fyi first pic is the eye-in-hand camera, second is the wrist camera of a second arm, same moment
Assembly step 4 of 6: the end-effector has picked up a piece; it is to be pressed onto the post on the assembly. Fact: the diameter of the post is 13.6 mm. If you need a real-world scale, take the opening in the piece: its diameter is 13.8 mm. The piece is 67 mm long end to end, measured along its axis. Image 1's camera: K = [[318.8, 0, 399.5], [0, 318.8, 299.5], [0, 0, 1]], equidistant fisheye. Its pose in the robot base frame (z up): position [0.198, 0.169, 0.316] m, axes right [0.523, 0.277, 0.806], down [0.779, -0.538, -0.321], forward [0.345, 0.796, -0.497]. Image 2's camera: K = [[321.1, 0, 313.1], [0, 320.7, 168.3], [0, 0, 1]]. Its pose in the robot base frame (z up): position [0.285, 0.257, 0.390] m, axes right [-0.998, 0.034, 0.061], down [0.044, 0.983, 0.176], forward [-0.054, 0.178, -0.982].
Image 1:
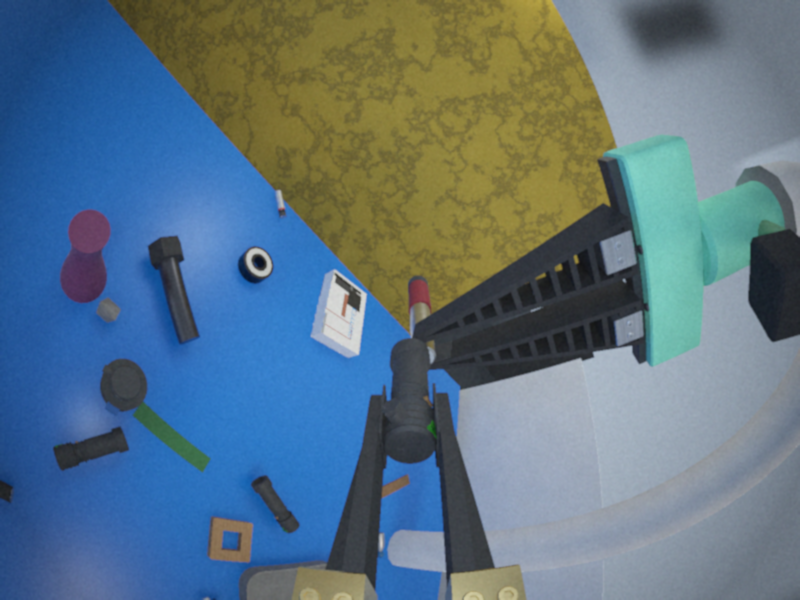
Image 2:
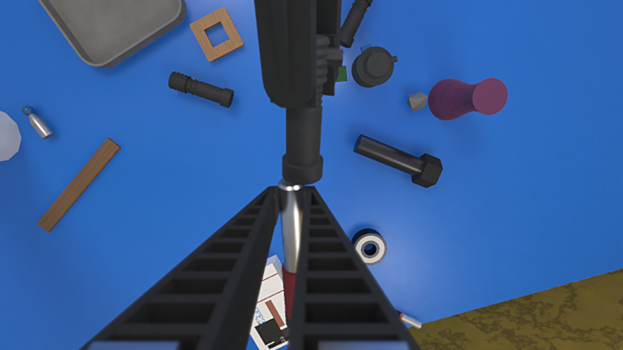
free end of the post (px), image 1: (423, 357)
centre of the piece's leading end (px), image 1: (410, 354)
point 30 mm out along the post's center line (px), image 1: (426, 394)
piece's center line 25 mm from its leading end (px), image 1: (410, 382)
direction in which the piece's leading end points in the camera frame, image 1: [0.03, -0.36, 0.93]
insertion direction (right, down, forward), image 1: [0.02, -0.42, 0.91]
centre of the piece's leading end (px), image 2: (302, 174)
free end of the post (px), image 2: (290, 181)
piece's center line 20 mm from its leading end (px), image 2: (303, 139)
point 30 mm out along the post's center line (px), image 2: (287, 124)
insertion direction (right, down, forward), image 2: [0.01, 0.88, 0.47]
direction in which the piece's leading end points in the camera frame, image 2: [-0.04, 0.87, 0.48]
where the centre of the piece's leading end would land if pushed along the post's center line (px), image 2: (302, 175)
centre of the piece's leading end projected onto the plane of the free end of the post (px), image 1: (410, 354)
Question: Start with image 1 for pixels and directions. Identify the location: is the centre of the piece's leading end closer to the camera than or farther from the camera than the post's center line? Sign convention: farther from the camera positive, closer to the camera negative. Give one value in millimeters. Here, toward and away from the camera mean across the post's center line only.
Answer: -2.9
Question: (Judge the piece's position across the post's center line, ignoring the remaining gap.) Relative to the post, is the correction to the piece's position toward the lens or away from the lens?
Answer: Away from the lens
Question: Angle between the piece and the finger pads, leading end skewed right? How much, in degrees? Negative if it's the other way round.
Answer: 0
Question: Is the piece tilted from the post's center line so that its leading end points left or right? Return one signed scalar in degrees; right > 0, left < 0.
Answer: 0
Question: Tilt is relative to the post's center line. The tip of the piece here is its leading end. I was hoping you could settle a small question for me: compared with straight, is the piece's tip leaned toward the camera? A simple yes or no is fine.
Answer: No
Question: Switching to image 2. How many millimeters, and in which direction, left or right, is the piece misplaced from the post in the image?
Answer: 5.9 mm, right
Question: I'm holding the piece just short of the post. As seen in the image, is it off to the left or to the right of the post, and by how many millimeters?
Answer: To the right, 5.9 mm
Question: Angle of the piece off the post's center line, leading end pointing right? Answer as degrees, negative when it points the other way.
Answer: -3
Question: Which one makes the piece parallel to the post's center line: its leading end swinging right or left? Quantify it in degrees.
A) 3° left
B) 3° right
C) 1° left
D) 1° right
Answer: B
